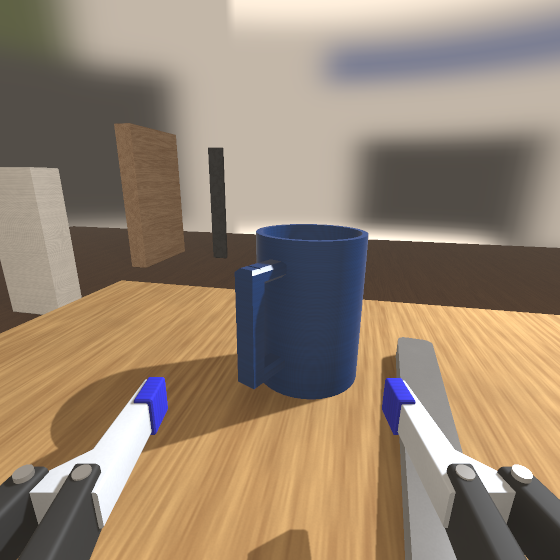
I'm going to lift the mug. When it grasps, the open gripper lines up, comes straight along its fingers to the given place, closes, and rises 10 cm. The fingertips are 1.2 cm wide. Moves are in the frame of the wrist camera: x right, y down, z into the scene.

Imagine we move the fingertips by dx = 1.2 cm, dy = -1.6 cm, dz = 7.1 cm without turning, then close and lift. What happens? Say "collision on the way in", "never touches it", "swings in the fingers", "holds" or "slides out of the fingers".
holds
